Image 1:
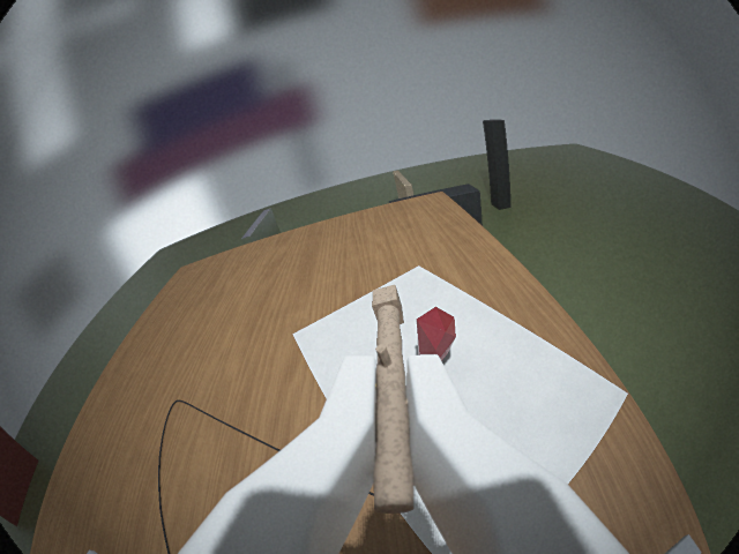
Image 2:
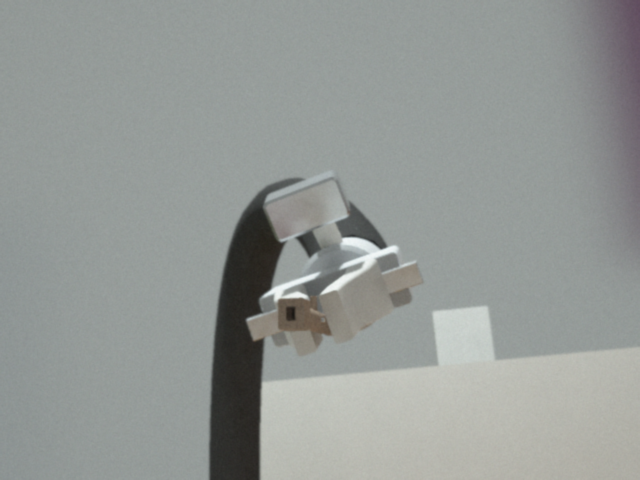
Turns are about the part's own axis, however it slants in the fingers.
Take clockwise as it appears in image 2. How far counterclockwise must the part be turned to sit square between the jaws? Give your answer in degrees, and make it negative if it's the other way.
16
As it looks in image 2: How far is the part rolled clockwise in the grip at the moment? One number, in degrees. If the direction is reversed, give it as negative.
16
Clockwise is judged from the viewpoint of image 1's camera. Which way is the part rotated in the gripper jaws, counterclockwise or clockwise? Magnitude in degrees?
Counterclockwise, 16°
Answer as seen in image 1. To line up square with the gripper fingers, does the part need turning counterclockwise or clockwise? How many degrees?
Clockwise, 16°
